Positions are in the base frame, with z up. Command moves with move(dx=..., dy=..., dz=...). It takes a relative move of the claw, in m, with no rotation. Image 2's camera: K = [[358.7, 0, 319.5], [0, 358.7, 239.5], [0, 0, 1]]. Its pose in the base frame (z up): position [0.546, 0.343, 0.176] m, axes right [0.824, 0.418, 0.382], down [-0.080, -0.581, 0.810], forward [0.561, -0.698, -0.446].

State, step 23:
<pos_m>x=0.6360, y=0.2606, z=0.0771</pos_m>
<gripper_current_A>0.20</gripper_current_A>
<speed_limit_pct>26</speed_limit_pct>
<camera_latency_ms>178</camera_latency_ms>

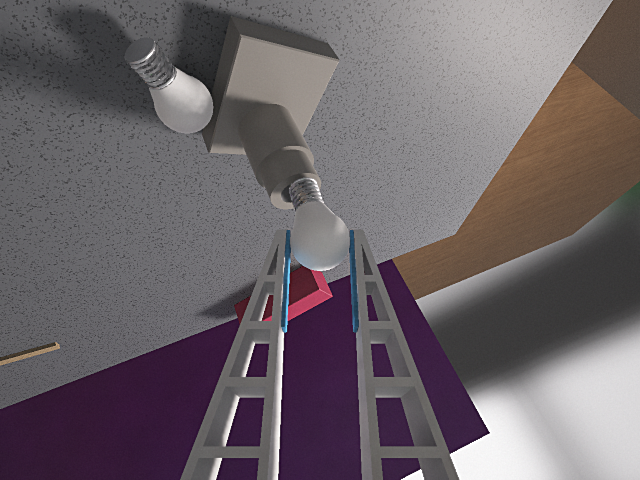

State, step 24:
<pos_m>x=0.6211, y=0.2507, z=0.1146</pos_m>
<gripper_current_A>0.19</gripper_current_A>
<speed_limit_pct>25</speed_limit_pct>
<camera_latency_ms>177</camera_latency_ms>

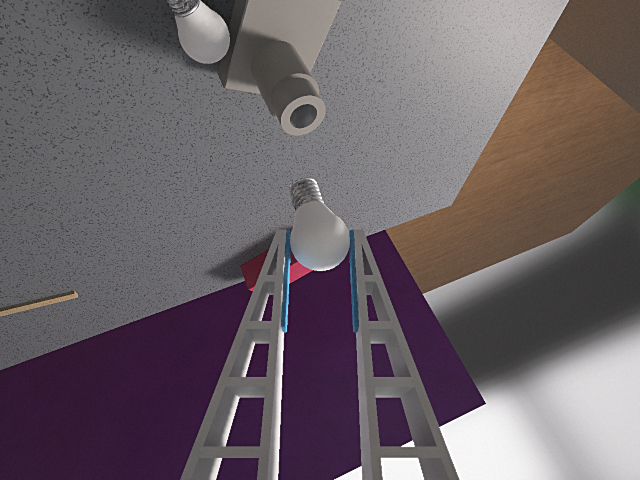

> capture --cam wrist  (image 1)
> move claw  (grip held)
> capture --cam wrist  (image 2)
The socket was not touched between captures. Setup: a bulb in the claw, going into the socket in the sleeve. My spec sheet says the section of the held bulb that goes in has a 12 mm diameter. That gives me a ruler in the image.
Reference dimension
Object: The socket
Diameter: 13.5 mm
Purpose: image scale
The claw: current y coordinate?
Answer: 0.2507 m
